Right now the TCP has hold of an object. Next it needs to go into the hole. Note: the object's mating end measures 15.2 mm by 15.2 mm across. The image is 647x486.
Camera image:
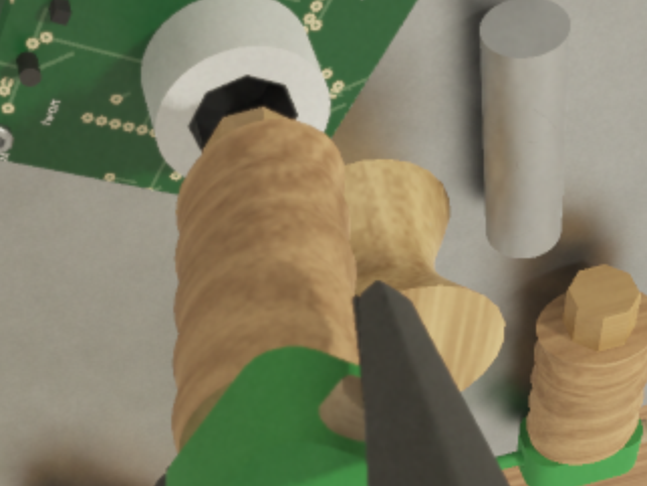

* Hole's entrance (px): (243, 120)
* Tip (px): (257, 151)
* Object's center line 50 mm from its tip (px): (268, 393)
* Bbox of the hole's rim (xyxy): [193, 79, 293, 159]
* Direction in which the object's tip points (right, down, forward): [-0.04, -0.75, 0.65]
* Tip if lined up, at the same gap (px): (257, 161)
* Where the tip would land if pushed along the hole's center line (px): (243, 110)
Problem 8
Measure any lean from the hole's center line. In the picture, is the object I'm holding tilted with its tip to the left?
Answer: No
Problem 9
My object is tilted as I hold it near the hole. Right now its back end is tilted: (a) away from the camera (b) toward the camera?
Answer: b
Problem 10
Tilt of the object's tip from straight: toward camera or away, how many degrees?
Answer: Away, 9.1°
